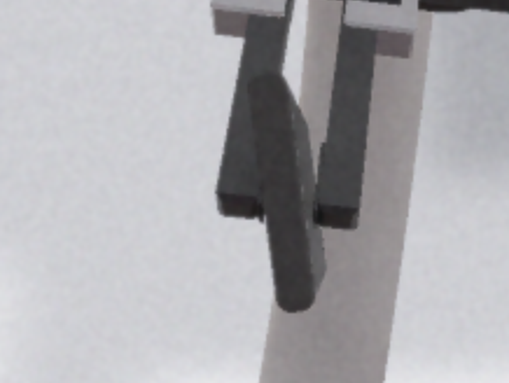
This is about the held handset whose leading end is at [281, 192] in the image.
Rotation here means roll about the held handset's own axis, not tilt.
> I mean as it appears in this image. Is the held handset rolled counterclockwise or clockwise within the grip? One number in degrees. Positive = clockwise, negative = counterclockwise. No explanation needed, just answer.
-13

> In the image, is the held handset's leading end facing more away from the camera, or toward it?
Toward

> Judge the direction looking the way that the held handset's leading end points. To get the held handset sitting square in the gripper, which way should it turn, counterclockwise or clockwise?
Counterclockwise
